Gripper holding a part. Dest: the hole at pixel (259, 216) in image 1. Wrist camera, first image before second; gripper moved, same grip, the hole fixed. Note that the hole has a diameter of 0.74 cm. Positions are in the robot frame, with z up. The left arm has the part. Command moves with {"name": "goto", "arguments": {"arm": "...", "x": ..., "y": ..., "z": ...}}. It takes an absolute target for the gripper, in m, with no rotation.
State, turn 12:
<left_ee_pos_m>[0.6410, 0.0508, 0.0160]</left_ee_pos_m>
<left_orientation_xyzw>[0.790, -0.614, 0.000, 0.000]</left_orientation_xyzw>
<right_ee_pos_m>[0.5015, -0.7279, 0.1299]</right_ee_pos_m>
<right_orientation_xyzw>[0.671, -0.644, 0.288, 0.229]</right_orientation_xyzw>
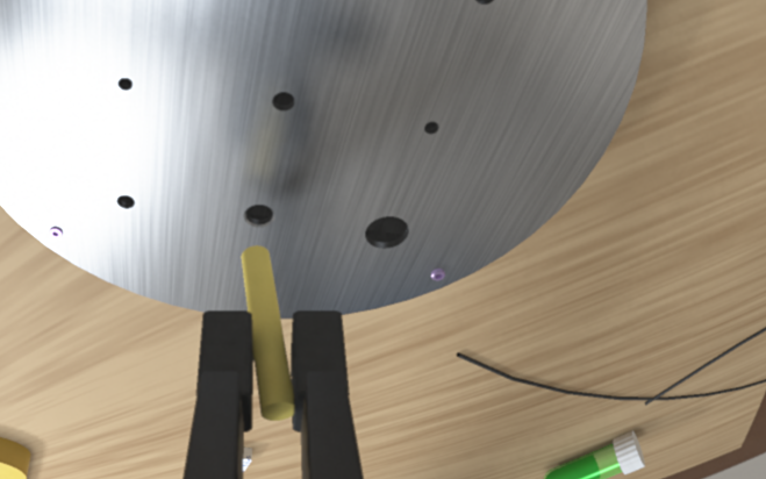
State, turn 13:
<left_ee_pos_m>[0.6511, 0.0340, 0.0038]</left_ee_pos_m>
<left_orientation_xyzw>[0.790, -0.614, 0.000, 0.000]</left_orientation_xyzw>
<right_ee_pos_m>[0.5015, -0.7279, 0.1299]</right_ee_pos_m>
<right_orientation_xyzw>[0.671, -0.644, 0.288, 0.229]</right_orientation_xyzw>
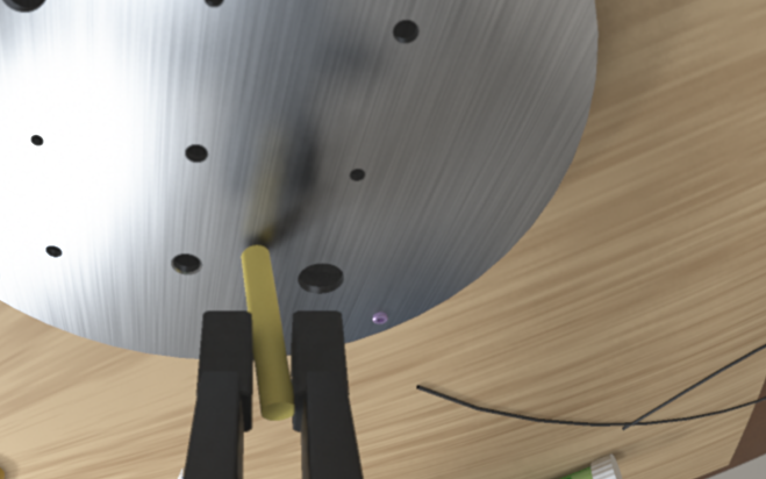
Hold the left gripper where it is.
{"name": "goto", "arguments": {"arm": "left", "x": 0.6511, "y": 0.0340, "z": 0.0038}}
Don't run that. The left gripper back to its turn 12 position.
{"name": "goto", "arguments": {"arm": "left", "x": 0.6410, "y": 0.0508, "z": 0.0160}}
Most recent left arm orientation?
[0.790, -0.614, 0.000, 0.000]
